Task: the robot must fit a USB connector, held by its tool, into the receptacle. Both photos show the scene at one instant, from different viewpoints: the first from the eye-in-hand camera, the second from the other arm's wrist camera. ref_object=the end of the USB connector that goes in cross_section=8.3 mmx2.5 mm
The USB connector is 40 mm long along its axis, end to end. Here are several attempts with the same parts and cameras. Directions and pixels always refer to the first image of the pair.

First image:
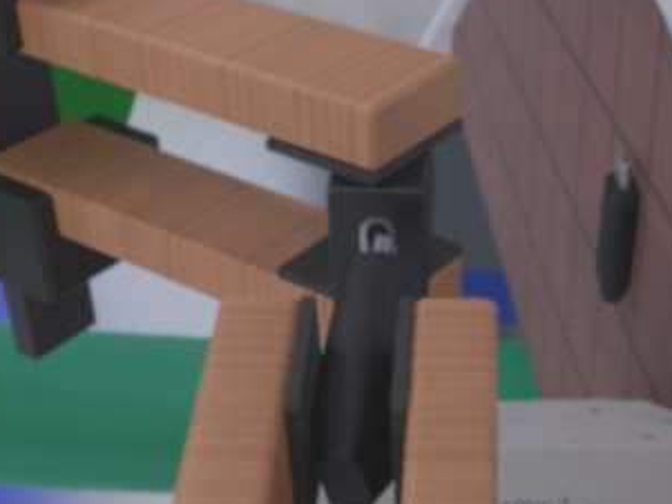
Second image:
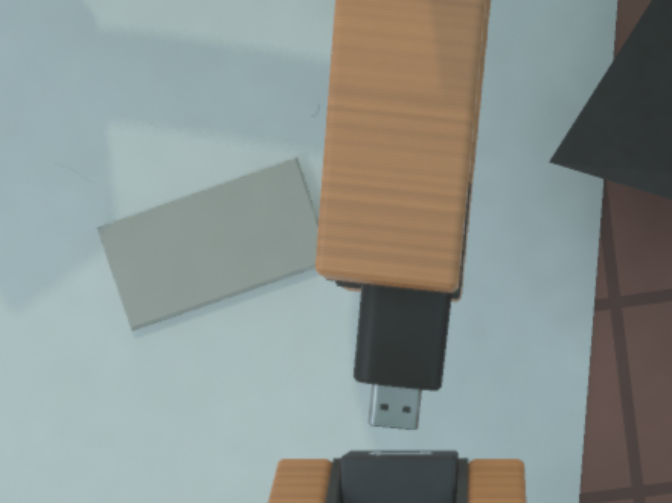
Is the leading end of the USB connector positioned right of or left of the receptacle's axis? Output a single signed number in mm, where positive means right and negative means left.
1.4
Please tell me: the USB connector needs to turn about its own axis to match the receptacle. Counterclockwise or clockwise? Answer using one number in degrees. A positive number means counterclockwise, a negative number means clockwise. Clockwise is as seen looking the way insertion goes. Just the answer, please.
-10
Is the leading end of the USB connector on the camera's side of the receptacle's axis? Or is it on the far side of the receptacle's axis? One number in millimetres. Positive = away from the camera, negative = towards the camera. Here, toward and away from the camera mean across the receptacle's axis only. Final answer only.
-1.6
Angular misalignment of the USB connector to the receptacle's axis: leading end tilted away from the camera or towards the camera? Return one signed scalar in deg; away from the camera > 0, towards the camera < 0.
-7
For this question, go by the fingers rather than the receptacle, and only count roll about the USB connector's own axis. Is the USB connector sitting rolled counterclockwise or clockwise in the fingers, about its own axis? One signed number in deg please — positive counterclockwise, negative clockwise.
10
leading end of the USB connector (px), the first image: (387, 258)
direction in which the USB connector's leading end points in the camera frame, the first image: [0.07, -0.67, 0.74]
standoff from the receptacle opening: 4.2 mm

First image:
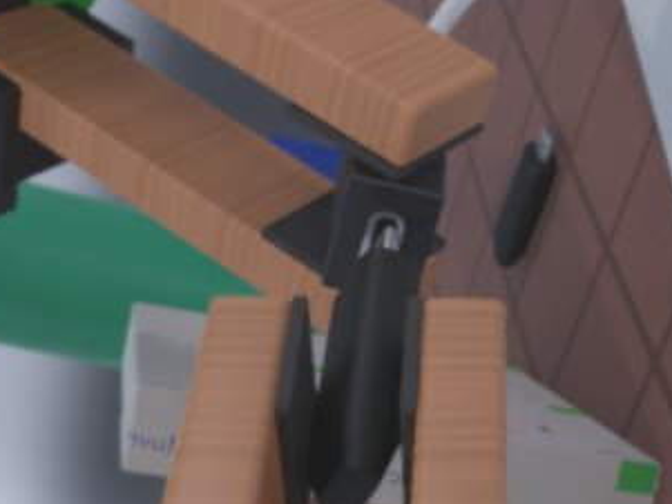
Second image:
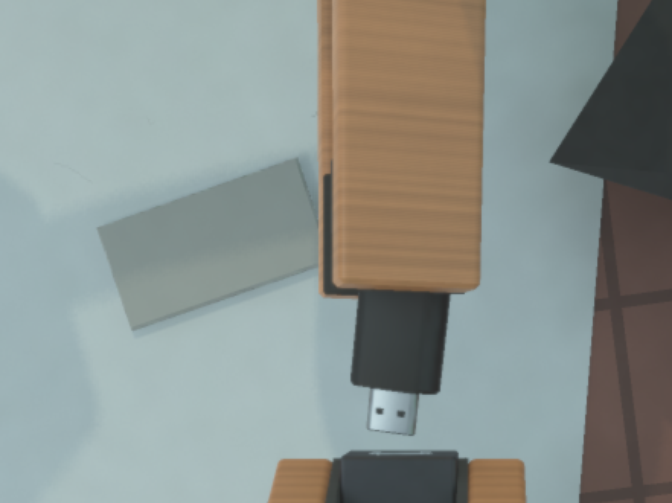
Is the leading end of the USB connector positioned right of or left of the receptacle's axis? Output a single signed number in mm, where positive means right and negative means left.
0.1
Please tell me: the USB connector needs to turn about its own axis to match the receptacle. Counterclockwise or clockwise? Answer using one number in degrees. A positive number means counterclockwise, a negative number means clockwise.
12
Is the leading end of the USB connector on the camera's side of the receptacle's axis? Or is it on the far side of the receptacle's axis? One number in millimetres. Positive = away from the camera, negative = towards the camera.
-1.7
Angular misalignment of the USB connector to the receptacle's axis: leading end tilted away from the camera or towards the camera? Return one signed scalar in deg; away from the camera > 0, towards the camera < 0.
-7
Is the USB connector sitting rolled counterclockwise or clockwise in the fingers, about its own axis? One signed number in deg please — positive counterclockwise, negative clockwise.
-26
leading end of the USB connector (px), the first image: (381, 248)
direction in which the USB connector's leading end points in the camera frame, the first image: [0.05, -0.72, 0.69]
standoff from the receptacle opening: 3.4 mm
